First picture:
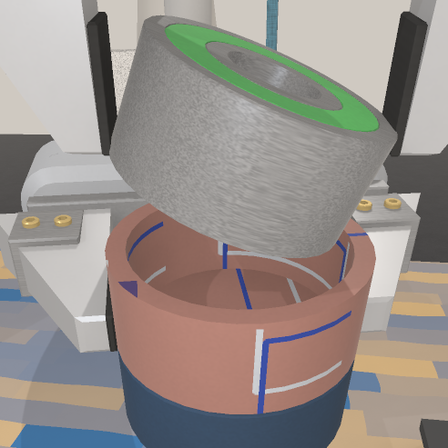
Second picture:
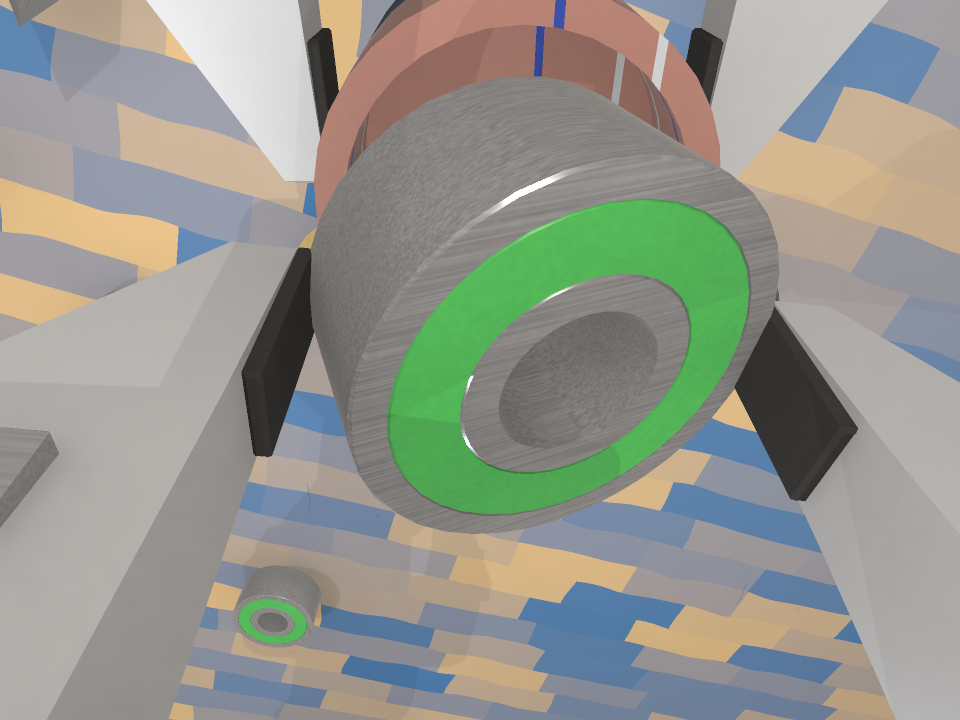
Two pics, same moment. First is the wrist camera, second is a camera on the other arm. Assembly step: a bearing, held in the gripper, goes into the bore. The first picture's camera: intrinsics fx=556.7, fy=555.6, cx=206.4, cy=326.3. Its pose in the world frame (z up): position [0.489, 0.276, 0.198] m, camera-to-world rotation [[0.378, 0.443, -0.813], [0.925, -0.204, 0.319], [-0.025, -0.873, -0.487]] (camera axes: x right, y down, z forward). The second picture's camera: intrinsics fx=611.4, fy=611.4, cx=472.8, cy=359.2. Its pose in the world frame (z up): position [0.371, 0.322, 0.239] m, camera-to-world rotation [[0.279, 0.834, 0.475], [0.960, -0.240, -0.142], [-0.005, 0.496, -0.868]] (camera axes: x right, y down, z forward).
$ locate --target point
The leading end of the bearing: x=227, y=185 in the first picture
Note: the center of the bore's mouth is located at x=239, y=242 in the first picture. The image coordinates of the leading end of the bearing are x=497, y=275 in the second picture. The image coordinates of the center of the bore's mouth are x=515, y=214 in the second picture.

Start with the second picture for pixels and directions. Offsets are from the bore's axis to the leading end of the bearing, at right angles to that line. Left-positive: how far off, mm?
3 mm
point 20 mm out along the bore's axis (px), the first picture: x=242, y=142
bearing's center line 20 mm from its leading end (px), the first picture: x=275, y=74
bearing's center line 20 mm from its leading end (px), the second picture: x=580, y=384
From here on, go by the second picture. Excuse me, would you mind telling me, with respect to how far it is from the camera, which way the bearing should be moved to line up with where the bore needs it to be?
Nearer the camera
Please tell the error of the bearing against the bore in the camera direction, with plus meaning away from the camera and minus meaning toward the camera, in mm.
+1 mm
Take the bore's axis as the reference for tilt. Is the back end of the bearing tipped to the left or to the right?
right
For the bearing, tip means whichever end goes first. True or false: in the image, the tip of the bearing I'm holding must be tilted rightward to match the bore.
True
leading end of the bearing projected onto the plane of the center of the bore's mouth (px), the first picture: x=226, y=247
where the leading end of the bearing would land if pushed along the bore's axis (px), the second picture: x=494, y=225
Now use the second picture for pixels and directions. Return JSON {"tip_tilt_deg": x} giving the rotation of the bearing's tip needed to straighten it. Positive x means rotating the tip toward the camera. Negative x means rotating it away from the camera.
{"tip_tilt_deg": -5}
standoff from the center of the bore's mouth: 13 mm
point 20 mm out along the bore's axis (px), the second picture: x=525, y=298
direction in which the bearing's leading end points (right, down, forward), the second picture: [-0.36, -0.61, 0.70]
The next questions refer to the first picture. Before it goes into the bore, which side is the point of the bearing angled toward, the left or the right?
It's angled toward the left.
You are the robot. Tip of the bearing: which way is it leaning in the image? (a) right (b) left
b
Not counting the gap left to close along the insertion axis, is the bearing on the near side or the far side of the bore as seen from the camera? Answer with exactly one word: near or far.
near
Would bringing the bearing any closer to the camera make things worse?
Yes
